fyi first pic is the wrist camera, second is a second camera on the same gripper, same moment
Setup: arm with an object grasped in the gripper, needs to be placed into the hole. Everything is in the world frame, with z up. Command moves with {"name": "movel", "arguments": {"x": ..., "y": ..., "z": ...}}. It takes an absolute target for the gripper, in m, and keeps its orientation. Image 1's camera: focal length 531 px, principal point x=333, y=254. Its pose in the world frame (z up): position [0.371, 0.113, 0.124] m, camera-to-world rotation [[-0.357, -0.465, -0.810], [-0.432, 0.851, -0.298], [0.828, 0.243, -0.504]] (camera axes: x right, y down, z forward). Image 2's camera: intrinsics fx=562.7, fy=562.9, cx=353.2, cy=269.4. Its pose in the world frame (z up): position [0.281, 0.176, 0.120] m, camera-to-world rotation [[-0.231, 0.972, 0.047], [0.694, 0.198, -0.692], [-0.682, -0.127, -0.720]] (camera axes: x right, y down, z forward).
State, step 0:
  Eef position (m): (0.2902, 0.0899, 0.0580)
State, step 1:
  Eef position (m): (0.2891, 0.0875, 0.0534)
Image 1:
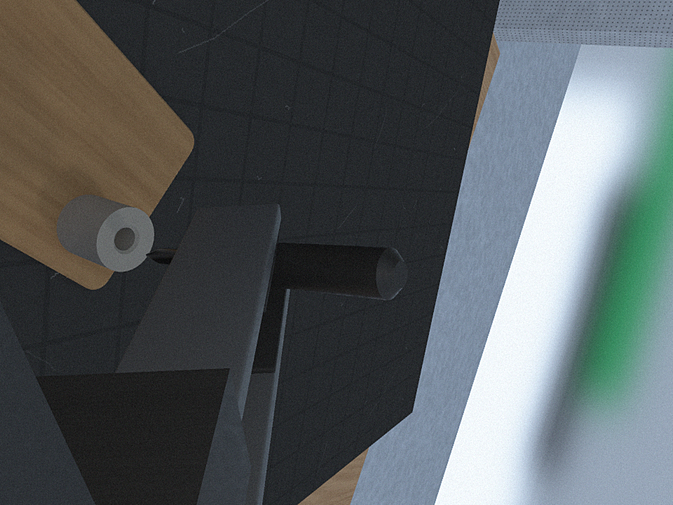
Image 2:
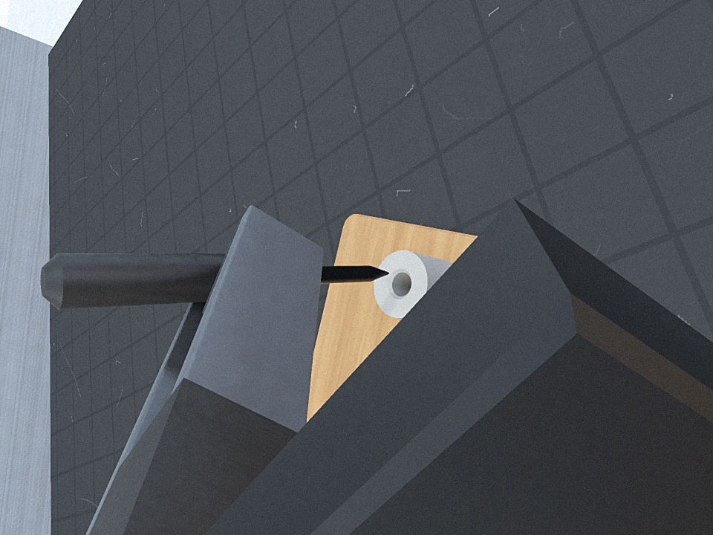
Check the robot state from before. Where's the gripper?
(0.2891, 0.0875, 0.0534)
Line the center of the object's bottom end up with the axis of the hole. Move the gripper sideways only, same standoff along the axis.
{"name": "movel", "arguments": {"x": 0.2911, "y": 0.0862, "z": 0.0534}}
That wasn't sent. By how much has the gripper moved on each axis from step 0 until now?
(-0.0011, -0.0024, -0.0046)
